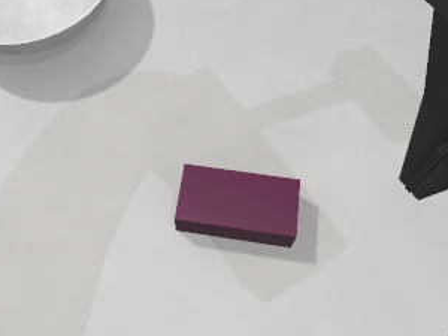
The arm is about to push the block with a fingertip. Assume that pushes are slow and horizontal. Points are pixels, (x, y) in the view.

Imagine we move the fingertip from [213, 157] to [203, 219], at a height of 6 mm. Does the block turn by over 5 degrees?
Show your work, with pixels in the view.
In the view, it goes mostly down.
The center of mass is at [237, 205].
The push's line passes left of the center of mass.
Pushing down, left of the center of mass, turns it counterclockwise.
Answer: Yes
